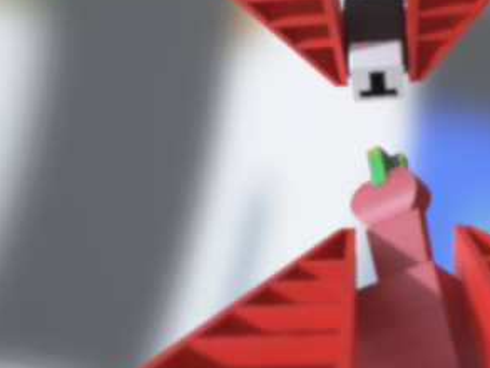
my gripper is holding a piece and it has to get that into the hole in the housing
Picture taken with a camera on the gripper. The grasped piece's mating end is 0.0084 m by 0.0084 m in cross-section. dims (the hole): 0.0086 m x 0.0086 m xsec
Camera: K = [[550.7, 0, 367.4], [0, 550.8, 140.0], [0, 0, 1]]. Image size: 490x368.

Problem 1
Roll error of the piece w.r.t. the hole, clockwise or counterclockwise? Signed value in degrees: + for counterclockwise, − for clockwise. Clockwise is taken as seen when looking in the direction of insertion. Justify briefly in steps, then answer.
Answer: Across its tip, its midline runs from [366, 162] to [396, 148]
Matched to the hole, that would run from [364, 158] to [399, 152]
So it's rolled about 27° counterclockwise
Answer: 27
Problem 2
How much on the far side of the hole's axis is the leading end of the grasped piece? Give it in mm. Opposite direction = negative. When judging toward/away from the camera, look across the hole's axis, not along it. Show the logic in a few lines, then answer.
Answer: Tip at [381, 155], hole at [377, 84]
Gap along the axis ≈ 12.0 mm
Pushed straight in, it lands at [379, 113]
Its miss has a component of 29.4 px away from the camera
Scale that way ≈ 2.79 px/mm
Offset = 29.4 / 2.79 = 10.5 mm
Answer: 10.5
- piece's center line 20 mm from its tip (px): [398, 235]
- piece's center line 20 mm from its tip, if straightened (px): [385, 237]
